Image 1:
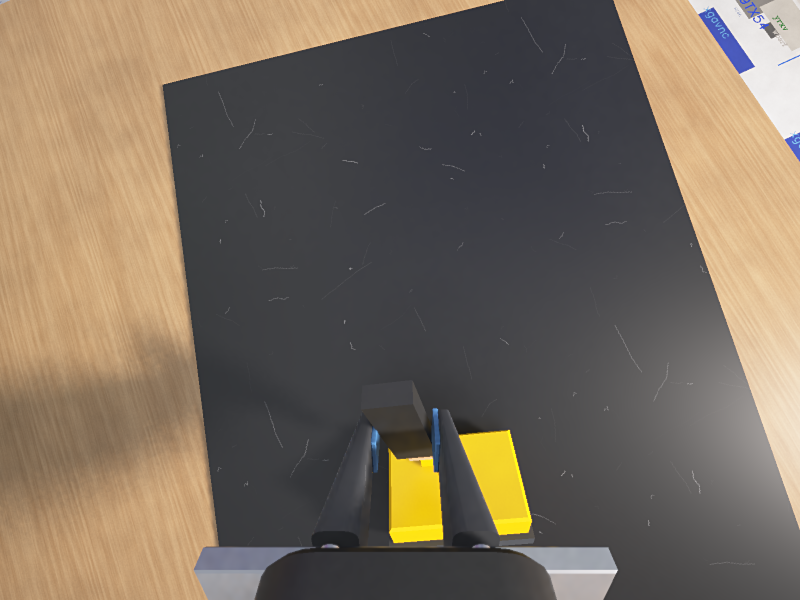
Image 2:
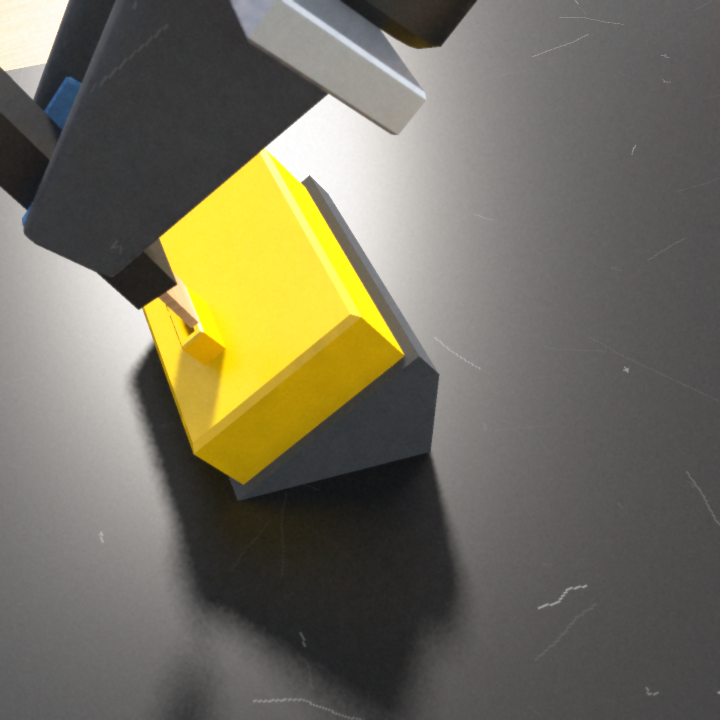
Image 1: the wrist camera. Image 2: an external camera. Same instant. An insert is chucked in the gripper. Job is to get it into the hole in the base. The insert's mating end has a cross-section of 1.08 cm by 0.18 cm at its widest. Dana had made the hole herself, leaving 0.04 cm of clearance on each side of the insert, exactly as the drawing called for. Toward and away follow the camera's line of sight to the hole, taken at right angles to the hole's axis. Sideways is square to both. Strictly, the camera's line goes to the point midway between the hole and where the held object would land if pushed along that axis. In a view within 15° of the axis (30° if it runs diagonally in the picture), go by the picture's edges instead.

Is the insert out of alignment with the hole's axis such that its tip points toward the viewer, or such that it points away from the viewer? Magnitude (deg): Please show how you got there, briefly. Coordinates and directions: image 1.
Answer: If it were straight, the insert would be seen about 25° from end-on
It's seen about 19° from end-on
Its tail end leans 25 - 19 = 6° toward the viewer, so its tip points away from the viewer
Answer: away, 6°
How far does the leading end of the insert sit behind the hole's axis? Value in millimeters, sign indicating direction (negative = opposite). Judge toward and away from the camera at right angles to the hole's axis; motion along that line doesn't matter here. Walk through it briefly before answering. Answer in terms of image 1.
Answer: Image 1: tip at (422, 457), hole at (436, 452)
Image 2: tip at (187, 305), hole at (182, 315)
Let g be the gap along the axis, d the offset away from image 1's camera, and s the offset to the right in image 1
s ≈ -6.3 mm
In image 1 it looks -1.4 mm out along the axis: 0.42 g + 0.91 d + 0.04 s = -1.4
In image 2 it looks 0.3 mm out along the axis: 0.81 g + 0.16 d + 0.57 s = 0.3
Solving: g = 5.6 mm, d = -3.8 mm
Answer: -3.8
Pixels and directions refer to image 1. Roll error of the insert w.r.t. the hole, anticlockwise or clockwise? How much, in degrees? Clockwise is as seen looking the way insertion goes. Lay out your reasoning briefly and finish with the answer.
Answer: Across its tip, its midline runs from (410, 458) to (434, 456)
Matched to the hole, that would run from (410, 459) to (434, 456)
So it's rolled about 2° clockwise
Answer: clockwise, 2°
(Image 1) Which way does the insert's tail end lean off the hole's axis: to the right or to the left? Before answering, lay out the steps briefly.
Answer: Tip at (422, 457)
50 mm back along its center line: (396, 411)
If it were straight, that would be at (409, 393)
The difference has a component of 15.7 px to the left
At about 2.98 px/mm, that's 15.7 / 2.98 = 5.3 mm
Its tail end leans asin(5.3 / 50) = 6° that way, so its tip points to the right
Answer: left
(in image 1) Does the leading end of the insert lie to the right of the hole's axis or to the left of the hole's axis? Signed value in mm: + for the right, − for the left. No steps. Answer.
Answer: -6.3
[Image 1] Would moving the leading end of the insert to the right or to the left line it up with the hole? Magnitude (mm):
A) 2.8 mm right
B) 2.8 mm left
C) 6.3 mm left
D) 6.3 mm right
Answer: D
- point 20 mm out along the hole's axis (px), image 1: (433, 430)
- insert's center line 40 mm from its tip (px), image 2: (48, 172)
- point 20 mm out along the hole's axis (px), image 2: (107, 260)
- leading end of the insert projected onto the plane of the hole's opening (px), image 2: (208, 320)
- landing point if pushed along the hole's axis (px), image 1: (423, 463)
